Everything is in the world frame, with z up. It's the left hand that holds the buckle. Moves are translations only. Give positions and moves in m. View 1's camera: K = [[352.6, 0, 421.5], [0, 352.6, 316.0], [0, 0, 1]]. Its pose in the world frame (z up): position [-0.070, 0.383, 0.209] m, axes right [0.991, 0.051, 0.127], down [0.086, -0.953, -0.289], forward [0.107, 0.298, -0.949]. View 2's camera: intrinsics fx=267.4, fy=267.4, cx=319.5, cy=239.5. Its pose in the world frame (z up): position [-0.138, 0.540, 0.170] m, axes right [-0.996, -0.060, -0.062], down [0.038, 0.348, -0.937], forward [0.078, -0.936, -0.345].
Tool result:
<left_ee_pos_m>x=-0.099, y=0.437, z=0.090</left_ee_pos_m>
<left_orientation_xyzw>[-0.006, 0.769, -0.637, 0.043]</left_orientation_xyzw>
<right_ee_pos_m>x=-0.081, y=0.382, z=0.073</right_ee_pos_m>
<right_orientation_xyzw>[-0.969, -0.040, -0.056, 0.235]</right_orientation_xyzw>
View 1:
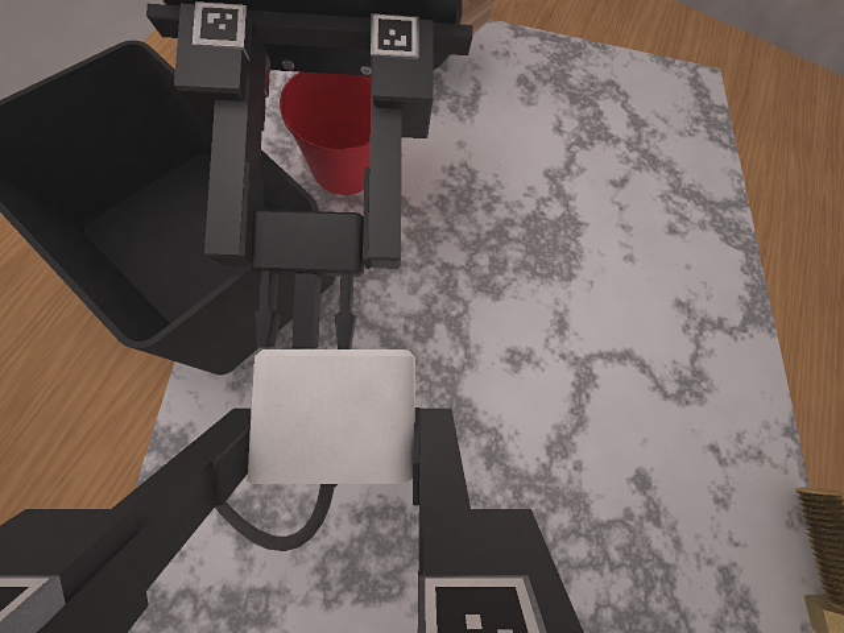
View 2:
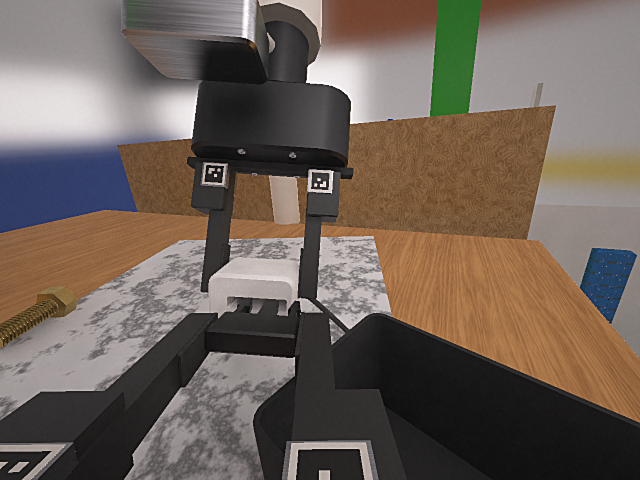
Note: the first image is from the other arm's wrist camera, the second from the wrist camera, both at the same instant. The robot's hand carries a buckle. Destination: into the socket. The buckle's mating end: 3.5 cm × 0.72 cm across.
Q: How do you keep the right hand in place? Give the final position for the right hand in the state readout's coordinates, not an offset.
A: x=-0.081, y=0.382, z=0.073
